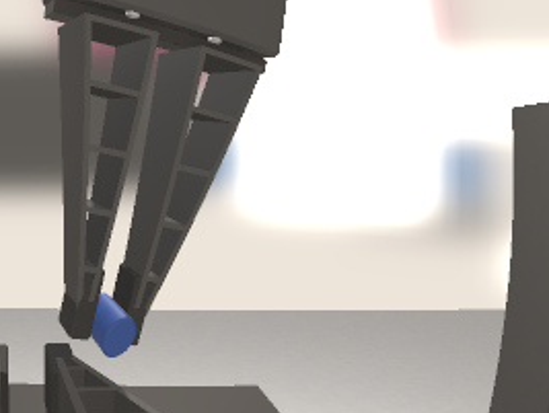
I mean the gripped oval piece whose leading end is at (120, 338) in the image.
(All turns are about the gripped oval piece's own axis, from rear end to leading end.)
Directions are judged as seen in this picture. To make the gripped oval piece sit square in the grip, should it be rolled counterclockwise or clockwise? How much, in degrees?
counterclockwise, 19°

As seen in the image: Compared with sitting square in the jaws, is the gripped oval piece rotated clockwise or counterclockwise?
clockwise

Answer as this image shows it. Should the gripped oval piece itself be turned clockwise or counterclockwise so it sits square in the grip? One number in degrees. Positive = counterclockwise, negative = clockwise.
19
